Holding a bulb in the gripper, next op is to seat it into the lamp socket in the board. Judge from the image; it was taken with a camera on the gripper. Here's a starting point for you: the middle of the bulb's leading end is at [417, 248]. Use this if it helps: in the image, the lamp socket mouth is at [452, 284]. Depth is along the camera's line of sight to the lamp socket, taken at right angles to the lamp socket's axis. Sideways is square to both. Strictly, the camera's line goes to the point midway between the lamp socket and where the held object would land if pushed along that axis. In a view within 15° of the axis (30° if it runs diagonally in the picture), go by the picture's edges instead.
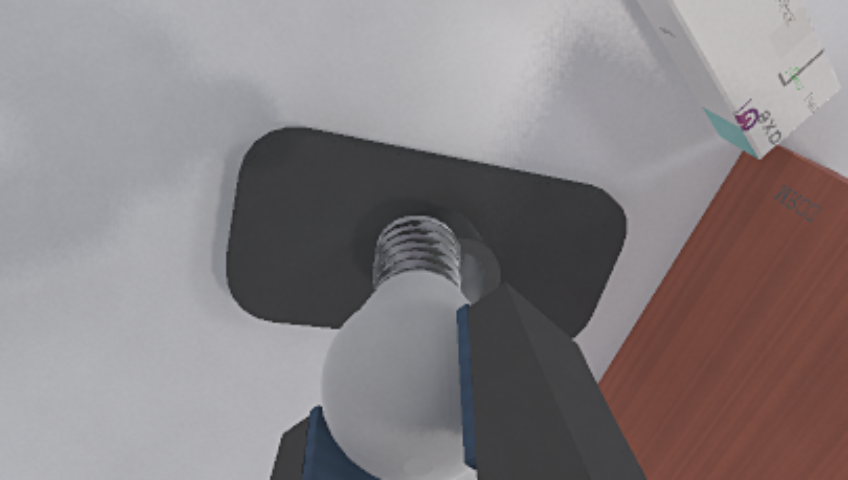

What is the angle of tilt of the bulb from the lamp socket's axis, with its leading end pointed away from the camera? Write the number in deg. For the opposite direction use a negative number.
-4
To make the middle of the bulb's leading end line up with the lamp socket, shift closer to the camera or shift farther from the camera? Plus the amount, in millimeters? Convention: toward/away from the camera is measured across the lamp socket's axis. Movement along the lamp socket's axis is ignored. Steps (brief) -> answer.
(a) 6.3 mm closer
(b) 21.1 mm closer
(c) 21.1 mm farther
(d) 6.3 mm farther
Leading end at [417, 248], lamp socket at [452, 284]
Gap along the axis ≈ 19.1 mm
Pushed straight in, it lands at [387, 195]
Its miss has a component of 110.3 px closer to the camera
Scale that way ≈ 5.23 px/mm
Offset = 110.3 / 5.23 = 21.1 mm
Answer: c
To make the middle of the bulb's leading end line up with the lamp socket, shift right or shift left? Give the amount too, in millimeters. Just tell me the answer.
Right, 1.8 mm
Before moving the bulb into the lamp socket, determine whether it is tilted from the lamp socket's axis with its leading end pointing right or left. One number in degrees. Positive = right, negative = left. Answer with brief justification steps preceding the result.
Leading end at [417, 248]
30 mm back along its center line: [418, 414]
If it were straight, that would be at [486, 368]
The difference has a component of 84.0 px left
At about 8.89 px/mm, that's 84.0 / 8.89 = 9.4 mm
Its rear end leans asin(9.4 / 30) = 18° that way, so its leading end points right
Answer: 18
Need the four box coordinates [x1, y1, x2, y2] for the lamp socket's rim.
[419, 252, 486, 315]
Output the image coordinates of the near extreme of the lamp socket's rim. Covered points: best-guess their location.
[437, 258]
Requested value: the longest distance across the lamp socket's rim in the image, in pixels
70 px
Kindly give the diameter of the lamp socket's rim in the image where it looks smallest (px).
58 px
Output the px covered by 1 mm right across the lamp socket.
5.7
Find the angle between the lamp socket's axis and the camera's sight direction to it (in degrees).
34°
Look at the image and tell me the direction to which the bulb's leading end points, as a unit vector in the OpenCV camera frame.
[-0.01, -0.75, 0.66]
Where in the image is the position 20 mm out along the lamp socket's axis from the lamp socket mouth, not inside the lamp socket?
[489, 345]
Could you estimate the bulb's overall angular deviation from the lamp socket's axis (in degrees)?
19°
